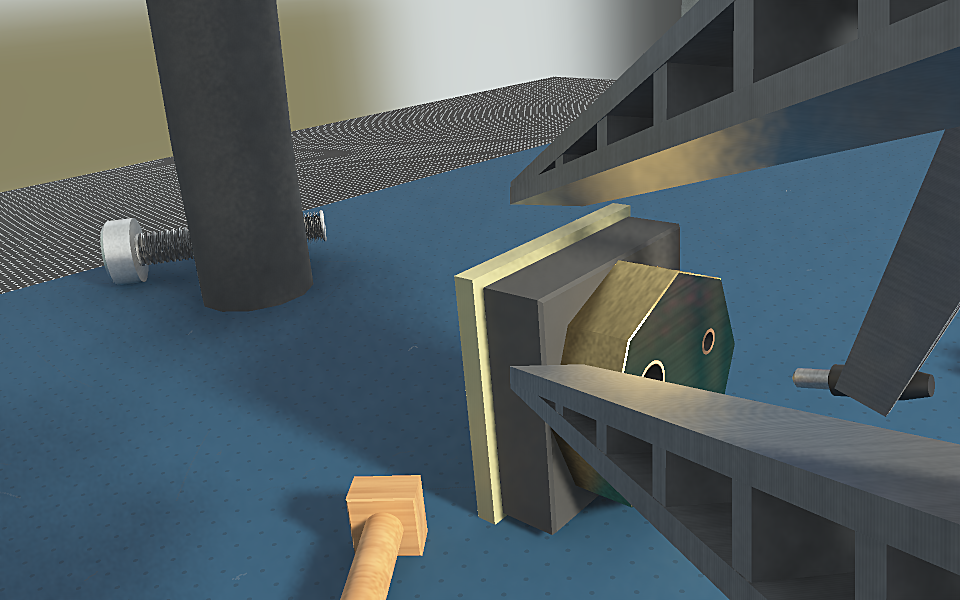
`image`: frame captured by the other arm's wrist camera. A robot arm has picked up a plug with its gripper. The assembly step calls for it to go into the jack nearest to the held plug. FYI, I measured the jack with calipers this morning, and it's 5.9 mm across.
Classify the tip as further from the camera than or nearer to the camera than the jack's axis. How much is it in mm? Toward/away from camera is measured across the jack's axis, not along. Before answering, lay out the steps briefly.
Tip at (795, 377), jack at (708, 341)
Gap along the axis ≈ 26.4 mm
Pushed straight in, it lands at (709, 356)
Its miss has a component of 4.4 px further from the camera
Scale that way ≈ 1.4 px/mm
Offset = 4.4 / 1.4 = 3.1 mm
=> further, 3.1 mm
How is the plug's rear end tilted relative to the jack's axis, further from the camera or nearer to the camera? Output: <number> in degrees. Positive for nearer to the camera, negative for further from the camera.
+6
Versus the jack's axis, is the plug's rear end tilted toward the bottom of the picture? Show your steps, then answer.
Tip at (795, 377)
30 mm back along its center line: (909, 384)
If it were straight, that would be at (909, 405)
The difference has a component of 20.8 px toward the top of the picture
At about 3.86 px/mm, that's 20.8 / 3.86 = 5.4 mm
Its rear end leans asin(5.4 / 30) = 10° that way, so its tip points toward the bottom of the picture
=> no
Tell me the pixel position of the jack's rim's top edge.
(710, 331)
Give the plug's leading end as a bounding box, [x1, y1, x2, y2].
[792, 370, 798, 384]
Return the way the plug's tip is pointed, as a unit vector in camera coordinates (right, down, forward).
[-0.71, 0.01, 0.70]
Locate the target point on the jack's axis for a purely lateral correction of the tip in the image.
(795, 362)
